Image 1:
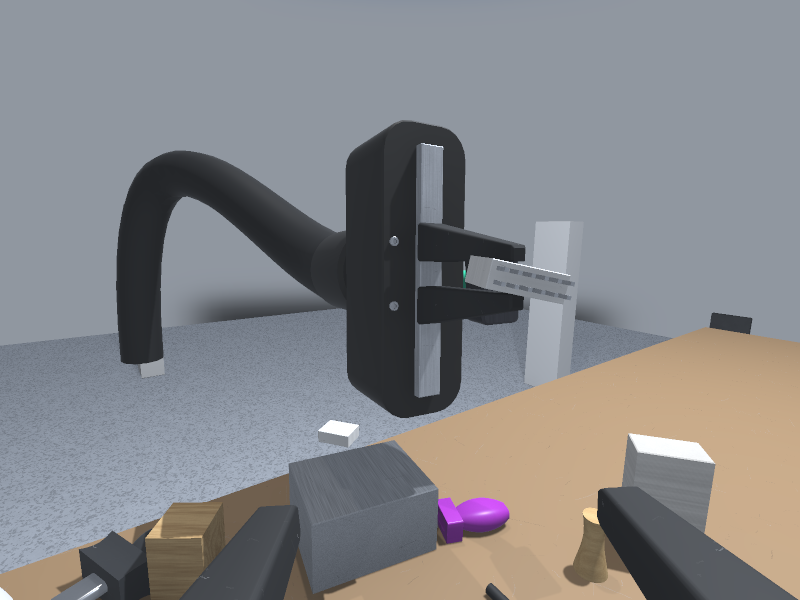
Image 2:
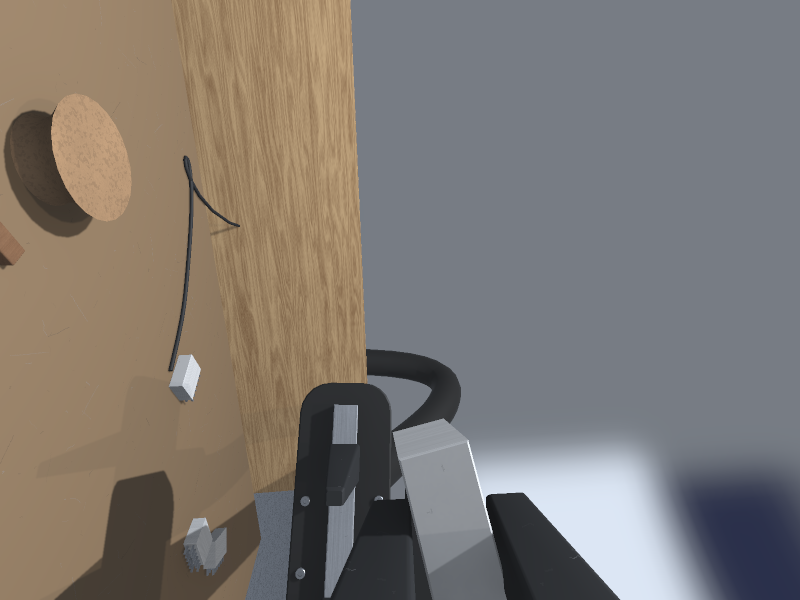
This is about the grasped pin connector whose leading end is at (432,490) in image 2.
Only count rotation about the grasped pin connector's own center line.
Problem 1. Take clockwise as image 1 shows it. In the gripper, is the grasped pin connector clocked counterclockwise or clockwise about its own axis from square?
clockwise
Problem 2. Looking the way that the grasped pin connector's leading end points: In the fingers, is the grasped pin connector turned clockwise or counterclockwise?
counterclockwise
